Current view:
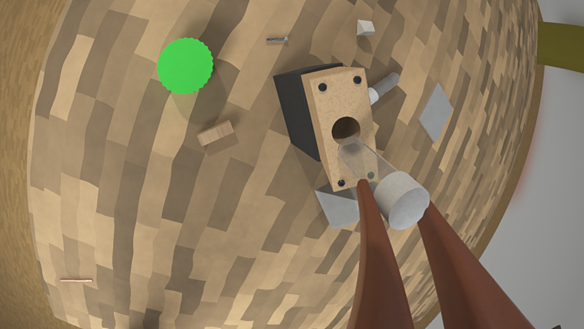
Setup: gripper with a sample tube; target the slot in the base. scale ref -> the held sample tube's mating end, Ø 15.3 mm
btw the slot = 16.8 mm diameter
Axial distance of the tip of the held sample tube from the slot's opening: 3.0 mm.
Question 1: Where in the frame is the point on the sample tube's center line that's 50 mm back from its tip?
(398, 197)

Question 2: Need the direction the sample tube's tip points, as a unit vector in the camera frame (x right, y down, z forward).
[-0.17, -0.43, 0.89]

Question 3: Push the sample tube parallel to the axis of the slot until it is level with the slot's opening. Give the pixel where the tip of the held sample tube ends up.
(348, 146)

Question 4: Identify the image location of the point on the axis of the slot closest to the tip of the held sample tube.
(347, 132)

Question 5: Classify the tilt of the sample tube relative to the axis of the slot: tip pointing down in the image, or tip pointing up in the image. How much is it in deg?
up, 1.2°

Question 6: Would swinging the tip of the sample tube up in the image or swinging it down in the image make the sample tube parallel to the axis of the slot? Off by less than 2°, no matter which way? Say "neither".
neither

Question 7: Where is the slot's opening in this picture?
(346, 131)

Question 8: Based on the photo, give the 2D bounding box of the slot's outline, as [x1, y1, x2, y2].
[331, 116, 360, 145]

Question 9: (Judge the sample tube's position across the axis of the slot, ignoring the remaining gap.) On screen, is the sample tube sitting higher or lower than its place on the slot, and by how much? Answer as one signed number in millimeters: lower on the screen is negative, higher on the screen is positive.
-9 mm

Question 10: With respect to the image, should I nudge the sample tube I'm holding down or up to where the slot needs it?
up

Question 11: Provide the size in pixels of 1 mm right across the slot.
1.7

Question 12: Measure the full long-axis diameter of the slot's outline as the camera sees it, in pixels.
30 px

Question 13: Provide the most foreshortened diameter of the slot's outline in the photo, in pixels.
28 px

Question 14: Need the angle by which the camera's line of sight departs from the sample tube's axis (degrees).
32.3°

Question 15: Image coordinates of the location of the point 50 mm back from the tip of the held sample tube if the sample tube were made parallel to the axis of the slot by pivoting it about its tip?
(386, 197)

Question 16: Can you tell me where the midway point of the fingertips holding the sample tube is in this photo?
(386, 182)
